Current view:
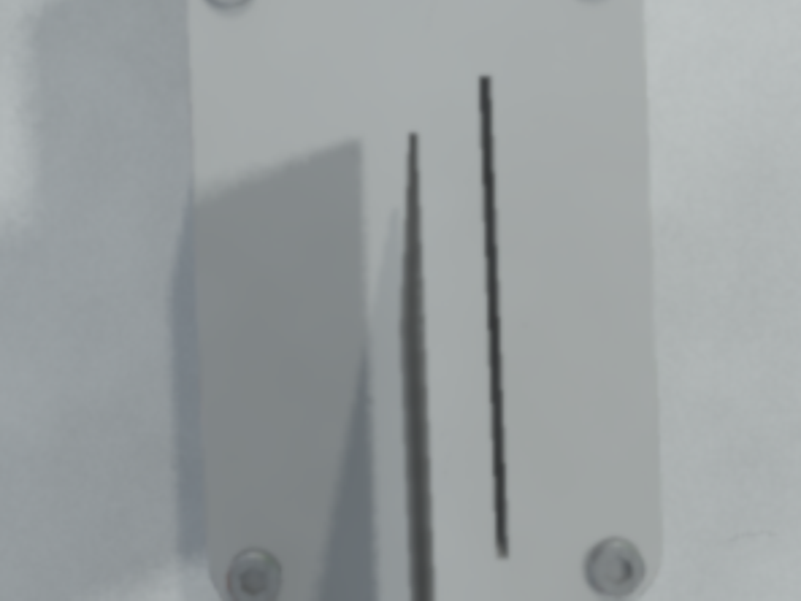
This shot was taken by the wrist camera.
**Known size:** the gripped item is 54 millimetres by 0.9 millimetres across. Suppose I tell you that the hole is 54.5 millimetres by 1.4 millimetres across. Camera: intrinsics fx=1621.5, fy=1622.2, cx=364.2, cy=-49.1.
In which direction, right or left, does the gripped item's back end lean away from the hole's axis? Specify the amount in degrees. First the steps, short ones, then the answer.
Tip at (422, 388)
50 mm back along its center line: (425, 573)
If it were straight, that would be at (433, 576)
The difference has a component of 8.6 px left
At about 13.42 px/mm, that's 8.6 / 13.42 = 0.6 mm
Its back end leans asin(0.6 / 50) = 1° that way, so its tip points right
Answer: Left, 1°
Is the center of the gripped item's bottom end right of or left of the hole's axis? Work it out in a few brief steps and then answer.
Tip at (422, 388), hole at (493, 317)
Gap along the axis ≈ 11.5 mm
Pushed straight in, it lands at (421, 359)
Its miss has a component of 72.6 px left
Scale that way ≈ 8.9 px/mm
Offset = 72.6 / 8.9 = 8.2 mm
Answer: Left
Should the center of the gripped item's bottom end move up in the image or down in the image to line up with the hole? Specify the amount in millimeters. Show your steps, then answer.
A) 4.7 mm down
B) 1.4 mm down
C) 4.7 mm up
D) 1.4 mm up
Tip at (422, 388), hole at (493, 317)
Gap along the axis ≈ 11.5 mm
Pushed straight in, it lands at (421, 359)
Its miss has a component of 41.8 px down in the image
Scale that way ≈ 8.87 px/mm
Offset = 41.8 / 8.87 = 4.7 mm
Answer: C
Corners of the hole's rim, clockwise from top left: (478, 83), (491, 83), (508, 551), (495, 551)
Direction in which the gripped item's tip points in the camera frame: [0.03, -0.01, 1.00]
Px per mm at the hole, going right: 8.9
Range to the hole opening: 18.7 cm
